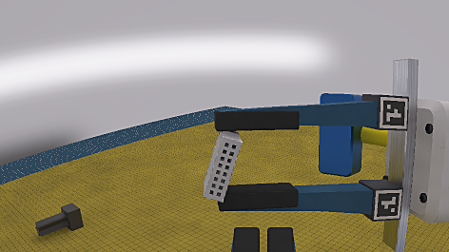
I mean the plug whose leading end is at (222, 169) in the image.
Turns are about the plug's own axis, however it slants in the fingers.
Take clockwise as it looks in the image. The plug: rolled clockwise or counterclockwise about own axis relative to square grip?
clockwise
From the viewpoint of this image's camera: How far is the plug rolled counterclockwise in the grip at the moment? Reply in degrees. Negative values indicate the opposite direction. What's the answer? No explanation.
-19
